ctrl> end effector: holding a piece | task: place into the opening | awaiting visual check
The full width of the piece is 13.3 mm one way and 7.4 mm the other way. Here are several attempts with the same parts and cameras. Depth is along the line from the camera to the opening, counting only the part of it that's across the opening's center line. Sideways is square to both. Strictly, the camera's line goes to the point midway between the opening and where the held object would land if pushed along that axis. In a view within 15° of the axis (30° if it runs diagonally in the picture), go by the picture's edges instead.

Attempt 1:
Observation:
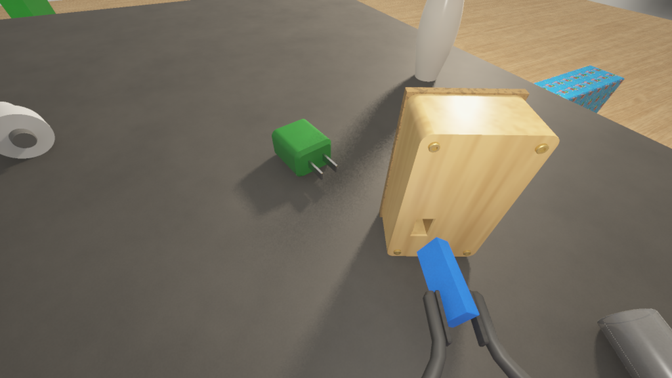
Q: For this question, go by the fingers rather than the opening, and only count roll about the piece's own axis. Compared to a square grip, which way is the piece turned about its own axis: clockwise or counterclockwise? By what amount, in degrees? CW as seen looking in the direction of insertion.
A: clockwise, 31°
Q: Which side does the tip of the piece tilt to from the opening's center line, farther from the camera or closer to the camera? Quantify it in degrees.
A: farther, 3°
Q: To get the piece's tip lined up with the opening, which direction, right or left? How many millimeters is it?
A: left, 2.0 mm
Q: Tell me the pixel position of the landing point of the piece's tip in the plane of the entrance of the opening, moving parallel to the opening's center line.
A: (426, 225)

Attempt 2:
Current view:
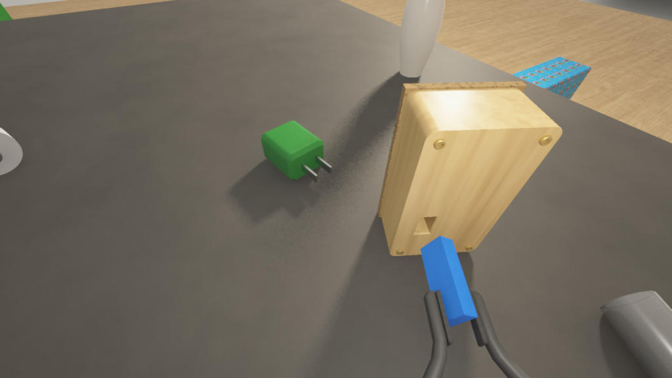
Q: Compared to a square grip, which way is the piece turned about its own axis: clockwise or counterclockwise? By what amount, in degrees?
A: clockwise, 28°
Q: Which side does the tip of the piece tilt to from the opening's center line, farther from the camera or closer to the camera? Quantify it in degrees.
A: farther, 2°
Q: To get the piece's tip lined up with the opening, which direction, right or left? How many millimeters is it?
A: left, 1.6 mm
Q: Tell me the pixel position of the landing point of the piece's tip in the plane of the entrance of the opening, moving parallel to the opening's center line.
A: (428, 224)

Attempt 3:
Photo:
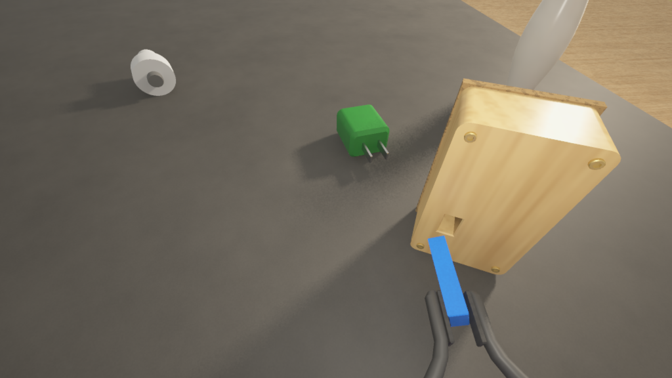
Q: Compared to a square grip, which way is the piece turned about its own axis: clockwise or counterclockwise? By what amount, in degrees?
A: counterclockwise, 22°
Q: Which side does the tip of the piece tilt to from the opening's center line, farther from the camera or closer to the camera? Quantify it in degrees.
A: closer, 4°
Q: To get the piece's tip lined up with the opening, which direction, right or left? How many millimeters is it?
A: right, 4.4 mm
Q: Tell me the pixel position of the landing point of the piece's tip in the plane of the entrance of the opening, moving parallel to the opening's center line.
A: (440, 222)

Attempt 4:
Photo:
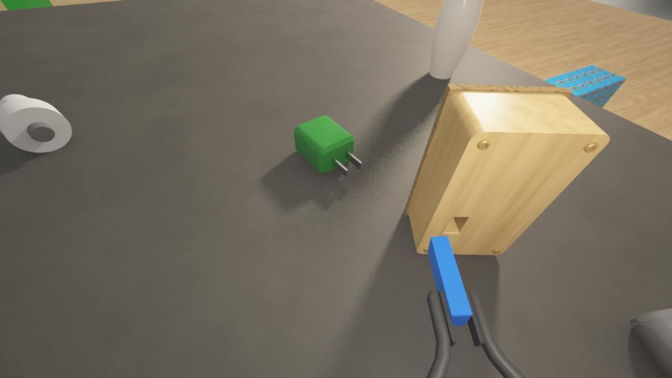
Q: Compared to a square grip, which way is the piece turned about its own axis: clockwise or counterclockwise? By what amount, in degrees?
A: counterclockwise, 8°
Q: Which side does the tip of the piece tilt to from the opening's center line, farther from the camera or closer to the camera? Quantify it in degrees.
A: 0°
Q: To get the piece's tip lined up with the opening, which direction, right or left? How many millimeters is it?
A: right, 11.1 mm
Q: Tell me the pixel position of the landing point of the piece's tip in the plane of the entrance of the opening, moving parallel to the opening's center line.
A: (430, 222)

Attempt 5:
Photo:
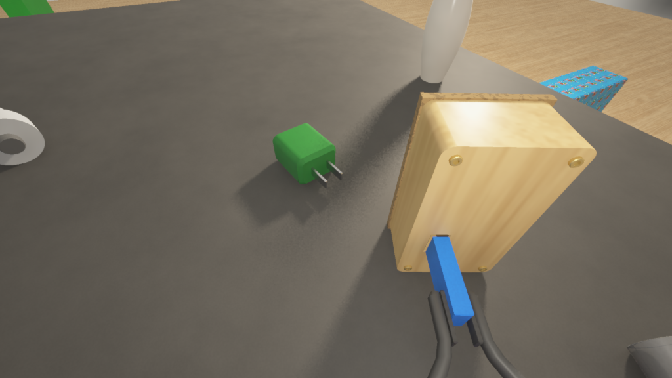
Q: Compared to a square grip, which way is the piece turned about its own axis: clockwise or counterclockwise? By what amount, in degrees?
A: 0°
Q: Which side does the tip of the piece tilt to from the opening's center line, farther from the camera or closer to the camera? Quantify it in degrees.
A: 0°
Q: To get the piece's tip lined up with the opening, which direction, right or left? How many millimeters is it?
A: 0.0 mm
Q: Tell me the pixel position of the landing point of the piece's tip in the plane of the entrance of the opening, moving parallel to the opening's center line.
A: (436, 243)

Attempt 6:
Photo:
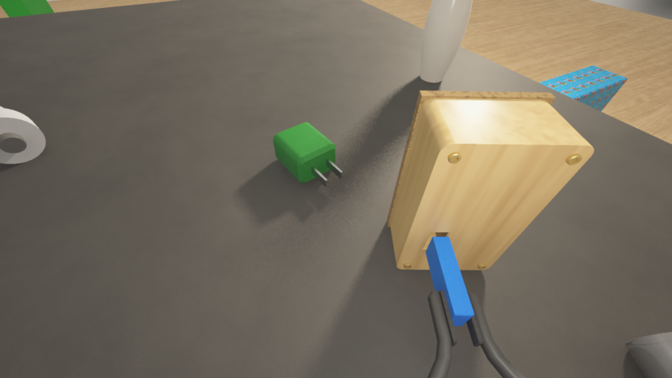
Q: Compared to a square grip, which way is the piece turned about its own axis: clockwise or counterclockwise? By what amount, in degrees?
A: 0°
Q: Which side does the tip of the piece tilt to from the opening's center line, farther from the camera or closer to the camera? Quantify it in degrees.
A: 0°
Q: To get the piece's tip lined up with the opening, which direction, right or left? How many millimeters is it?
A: 0.0 mm
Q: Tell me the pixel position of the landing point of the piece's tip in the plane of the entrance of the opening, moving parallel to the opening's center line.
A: (435, 241)

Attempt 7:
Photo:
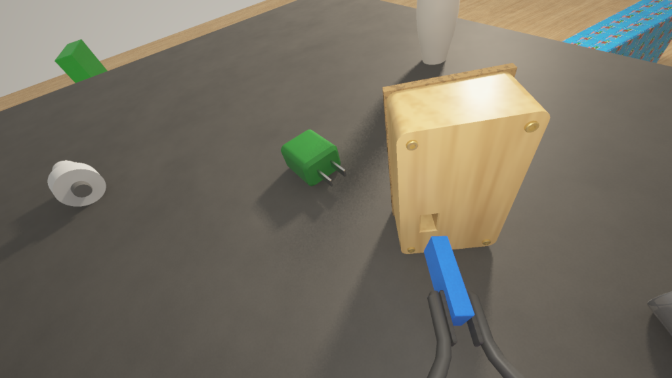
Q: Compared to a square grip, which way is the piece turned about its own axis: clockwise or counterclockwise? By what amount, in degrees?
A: 0°
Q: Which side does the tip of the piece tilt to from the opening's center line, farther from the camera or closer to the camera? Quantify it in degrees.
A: closer, 1°
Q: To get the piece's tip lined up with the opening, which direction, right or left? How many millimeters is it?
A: left, 0.1 mm
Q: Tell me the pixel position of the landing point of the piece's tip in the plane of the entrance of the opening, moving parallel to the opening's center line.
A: (429, 223)

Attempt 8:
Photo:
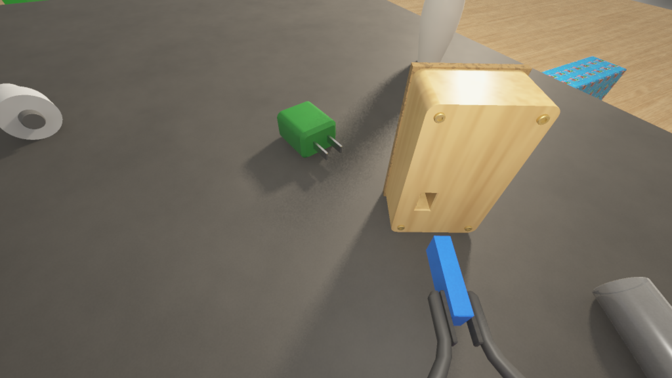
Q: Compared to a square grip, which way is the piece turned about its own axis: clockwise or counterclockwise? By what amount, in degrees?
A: 0°
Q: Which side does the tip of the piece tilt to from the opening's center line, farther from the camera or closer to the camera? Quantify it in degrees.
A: closer, 1°
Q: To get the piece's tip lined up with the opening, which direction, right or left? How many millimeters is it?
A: left, 0.2 mm
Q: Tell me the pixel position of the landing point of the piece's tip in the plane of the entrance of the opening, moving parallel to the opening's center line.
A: (426, 202)
